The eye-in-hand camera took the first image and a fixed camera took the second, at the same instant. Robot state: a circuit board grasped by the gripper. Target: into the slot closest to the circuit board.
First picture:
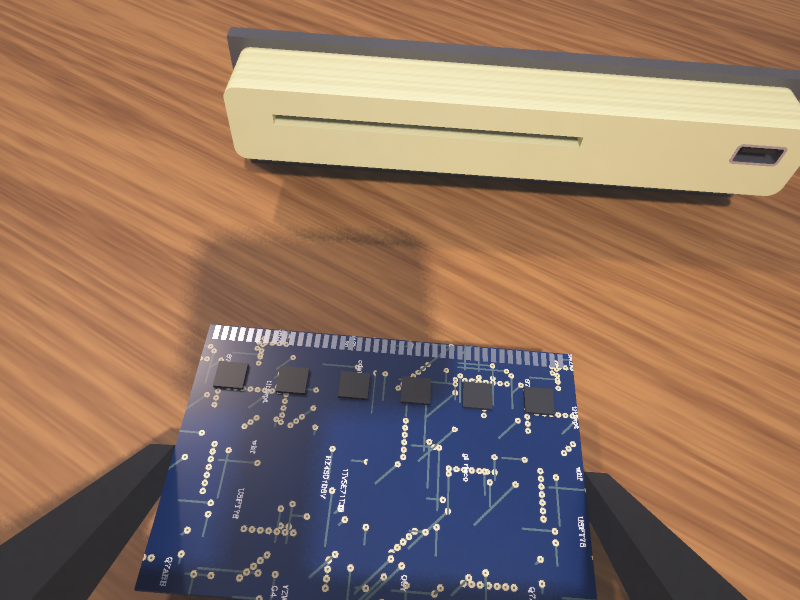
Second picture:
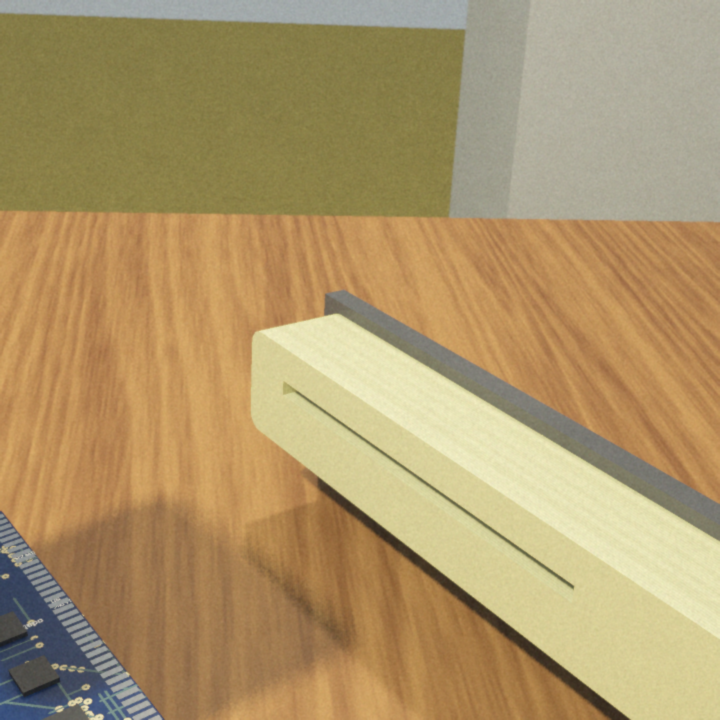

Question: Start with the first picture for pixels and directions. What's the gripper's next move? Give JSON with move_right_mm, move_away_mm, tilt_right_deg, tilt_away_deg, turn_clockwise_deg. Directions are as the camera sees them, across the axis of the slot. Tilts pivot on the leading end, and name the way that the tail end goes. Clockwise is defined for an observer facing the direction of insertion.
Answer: {"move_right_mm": 7.1, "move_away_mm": -15.0, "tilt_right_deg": 1, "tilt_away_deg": -5, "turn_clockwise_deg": 0}
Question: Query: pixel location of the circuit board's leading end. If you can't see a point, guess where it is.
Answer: (391, 340)
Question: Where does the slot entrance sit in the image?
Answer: (428, 131)
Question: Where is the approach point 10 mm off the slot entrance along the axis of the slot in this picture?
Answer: (427, 153)
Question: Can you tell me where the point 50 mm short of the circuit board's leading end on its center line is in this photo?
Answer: (371, 567)
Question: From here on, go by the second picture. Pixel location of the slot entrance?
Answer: (408, 477)
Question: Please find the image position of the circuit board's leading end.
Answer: (93, 630)
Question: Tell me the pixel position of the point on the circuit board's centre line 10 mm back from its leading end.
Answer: (37, 652)
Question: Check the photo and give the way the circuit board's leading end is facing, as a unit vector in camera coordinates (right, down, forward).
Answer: [0.82, -0.28, 0.50]
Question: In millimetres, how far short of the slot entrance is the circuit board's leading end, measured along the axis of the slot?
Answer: 62.3 mm
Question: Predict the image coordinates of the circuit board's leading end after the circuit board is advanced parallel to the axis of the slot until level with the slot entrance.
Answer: (383, 529)
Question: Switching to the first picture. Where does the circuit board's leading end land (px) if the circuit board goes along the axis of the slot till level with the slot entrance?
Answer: (402, 171)
